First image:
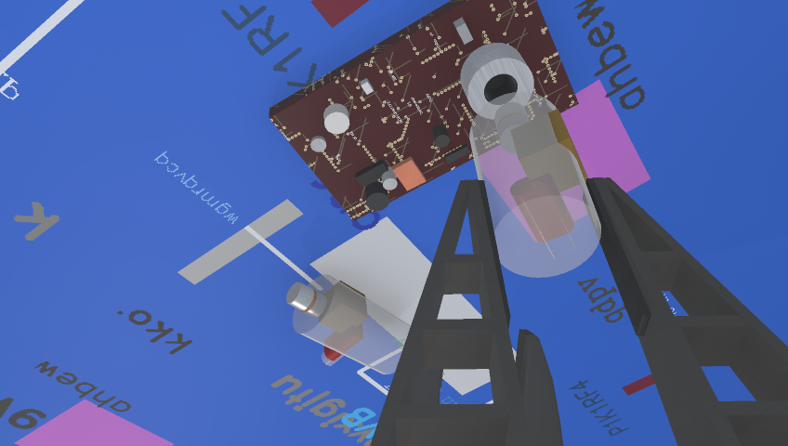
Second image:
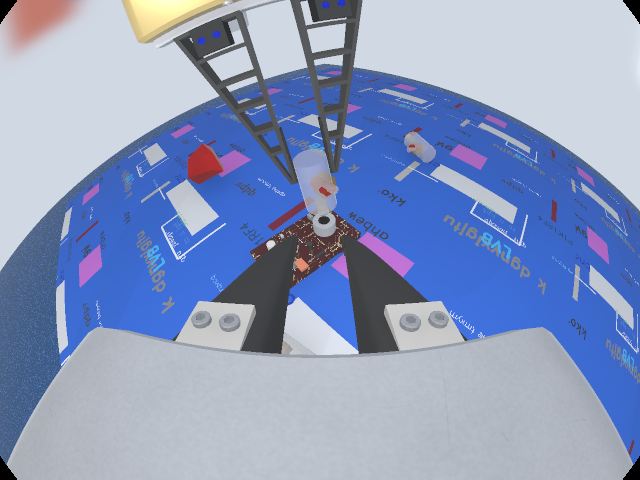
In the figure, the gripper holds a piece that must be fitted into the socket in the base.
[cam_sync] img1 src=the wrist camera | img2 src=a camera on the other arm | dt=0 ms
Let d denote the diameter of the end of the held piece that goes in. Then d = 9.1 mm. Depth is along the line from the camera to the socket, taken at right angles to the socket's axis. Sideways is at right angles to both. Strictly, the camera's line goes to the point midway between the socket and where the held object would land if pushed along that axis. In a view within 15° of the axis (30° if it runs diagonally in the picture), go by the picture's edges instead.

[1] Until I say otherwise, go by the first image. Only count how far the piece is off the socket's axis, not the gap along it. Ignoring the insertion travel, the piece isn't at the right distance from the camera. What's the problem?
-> It's too far from the camera.
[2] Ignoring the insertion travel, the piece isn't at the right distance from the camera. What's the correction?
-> Bring it closer to the camera.
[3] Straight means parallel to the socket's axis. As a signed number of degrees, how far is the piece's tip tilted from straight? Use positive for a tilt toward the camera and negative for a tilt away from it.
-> -4°
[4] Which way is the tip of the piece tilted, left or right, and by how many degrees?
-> Right, 6 degrees
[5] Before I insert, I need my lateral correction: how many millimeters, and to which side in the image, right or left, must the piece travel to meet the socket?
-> 1.1 mm, right
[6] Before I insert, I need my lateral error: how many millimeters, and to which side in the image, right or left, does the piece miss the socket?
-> 1.1 mm, left
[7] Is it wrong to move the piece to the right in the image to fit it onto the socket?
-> No
